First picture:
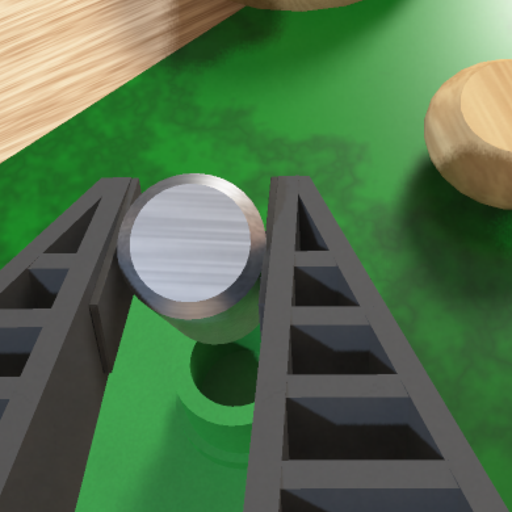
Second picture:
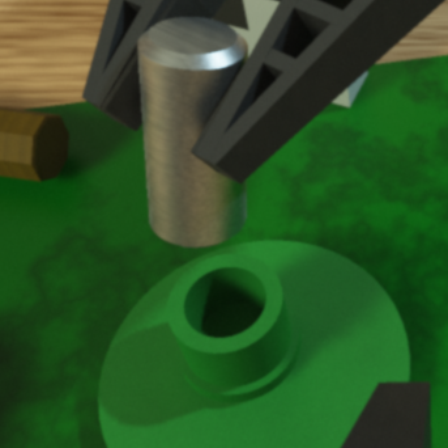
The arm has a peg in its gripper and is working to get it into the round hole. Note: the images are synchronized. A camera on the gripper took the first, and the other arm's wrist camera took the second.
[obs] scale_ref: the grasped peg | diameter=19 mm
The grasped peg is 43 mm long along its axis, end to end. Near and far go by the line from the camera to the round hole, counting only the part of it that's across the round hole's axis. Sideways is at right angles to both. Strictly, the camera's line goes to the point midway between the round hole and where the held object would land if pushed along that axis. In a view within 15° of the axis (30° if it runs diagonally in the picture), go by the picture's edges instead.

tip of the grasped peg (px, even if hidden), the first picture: (217, 289)
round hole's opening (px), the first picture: (236, 360)
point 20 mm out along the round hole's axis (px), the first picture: (226, 319)
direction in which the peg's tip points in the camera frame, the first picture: [-0.03, 0.26, 0.97]
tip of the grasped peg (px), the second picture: (198, 224)
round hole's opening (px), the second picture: (225, 301)
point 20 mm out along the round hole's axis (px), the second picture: (209, 256)
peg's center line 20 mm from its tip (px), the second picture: (196, 143)
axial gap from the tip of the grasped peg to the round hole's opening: 32.3 mm
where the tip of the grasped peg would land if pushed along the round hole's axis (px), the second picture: (225, 301)
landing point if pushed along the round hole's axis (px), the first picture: (236, 360)
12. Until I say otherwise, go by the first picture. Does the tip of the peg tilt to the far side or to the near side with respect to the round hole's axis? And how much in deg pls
18.6 degrees to the far side
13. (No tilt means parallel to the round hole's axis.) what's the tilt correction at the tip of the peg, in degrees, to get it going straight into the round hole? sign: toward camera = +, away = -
+18.6°
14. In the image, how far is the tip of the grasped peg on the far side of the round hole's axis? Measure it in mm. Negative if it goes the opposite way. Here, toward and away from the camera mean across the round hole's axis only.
0.0
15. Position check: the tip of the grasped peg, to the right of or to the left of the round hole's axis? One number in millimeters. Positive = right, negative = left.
-0.1
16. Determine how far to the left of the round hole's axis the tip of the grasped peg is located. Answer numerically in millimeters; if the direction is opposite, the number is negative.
0.1
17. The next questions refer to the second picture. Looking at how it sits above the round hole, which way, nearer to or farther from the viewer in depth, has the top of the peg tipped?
Away from the viewer
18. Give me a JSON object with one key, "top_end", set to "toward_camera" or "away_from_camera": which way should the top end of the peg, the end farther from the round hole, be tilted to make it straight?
{"top_end": "toward_camera"}
